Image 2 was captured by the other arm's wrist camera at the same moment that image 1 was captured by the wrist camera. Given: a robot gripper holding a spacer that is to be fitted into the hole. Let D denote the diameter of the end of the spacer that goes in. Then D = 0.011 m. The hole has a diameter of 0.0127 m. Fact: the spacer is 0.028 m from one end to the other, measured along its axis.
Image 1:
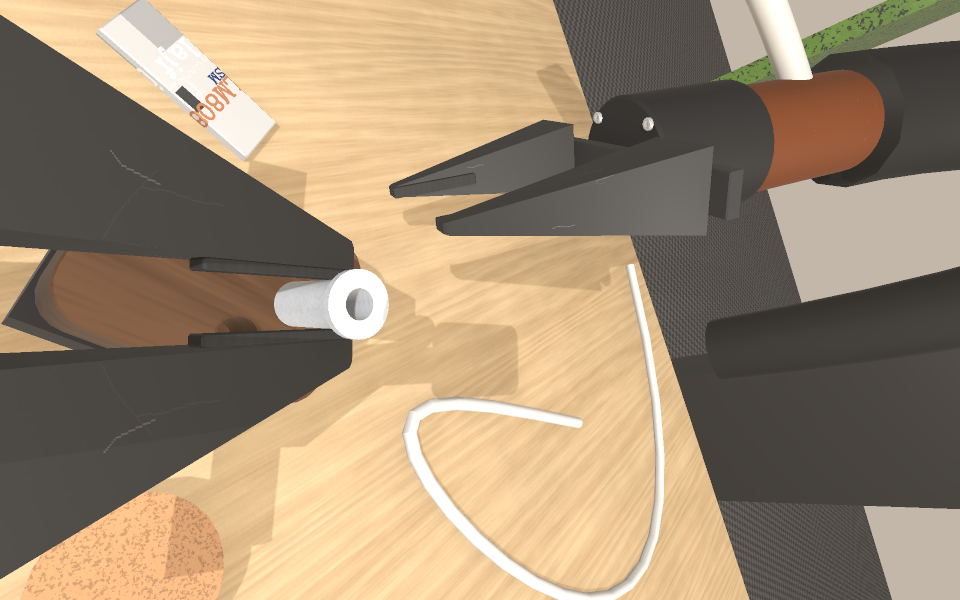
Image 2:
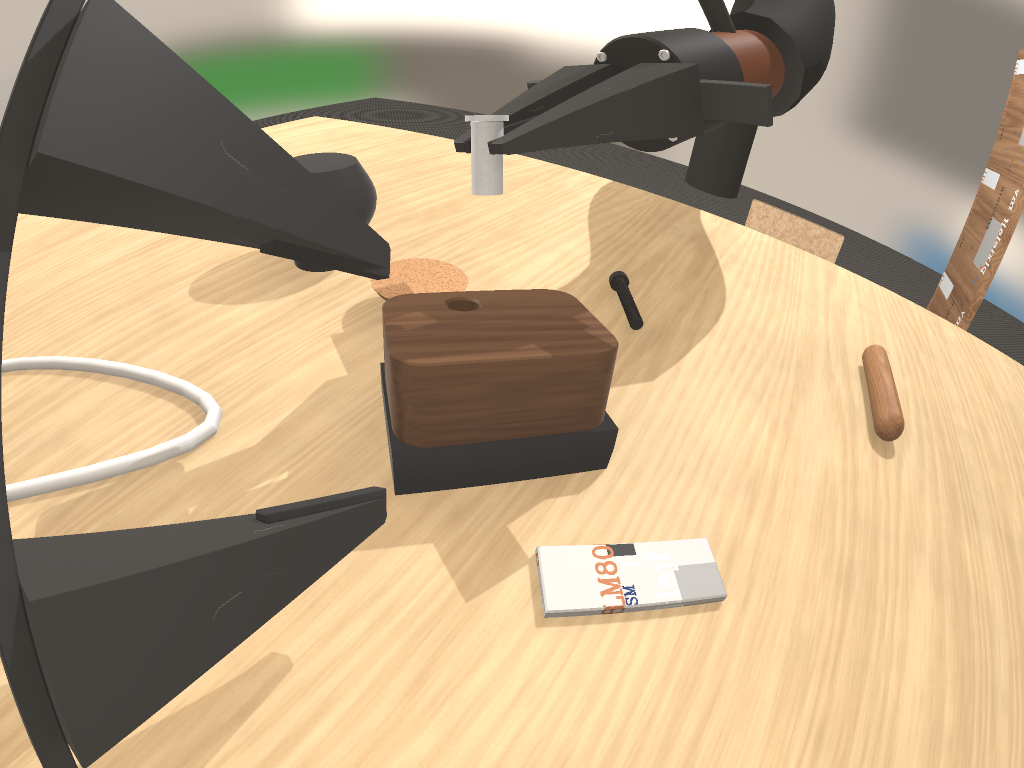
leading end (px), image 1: (295, 304)
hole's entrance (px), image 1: (238, 336)
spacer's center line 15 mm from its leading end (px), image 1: (328, 304)
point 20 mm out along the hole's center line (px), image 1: (266, 334)
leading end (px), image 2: (487, 193)
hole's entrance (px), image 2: (463, 303)
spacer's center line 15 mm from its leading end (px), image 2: (487, 151)
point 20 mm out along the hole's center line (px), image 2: (465, 254)
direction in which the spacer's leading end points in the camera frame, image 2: [0.00, 0.88, 0.48]
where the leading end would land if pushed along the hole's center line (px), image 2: (480, 308)
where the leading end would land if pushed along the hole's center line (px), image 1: (228, 314)
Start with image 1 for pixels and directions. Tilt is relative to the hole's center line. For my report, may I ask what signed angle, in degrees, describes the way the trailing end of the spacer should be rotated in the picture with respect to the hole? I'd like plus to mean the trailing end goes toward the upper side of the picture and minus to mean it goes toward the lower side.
+4°
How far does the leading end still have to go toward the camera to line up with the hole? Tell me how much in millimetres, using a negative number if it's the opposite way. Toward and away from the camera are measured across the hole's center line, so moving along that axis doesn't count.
-2
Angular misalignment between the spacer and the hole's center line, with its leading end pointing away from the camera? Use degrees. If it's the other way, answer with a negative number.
-1
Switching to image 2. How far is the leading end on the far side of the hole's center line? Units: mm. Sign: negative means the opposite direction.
-4
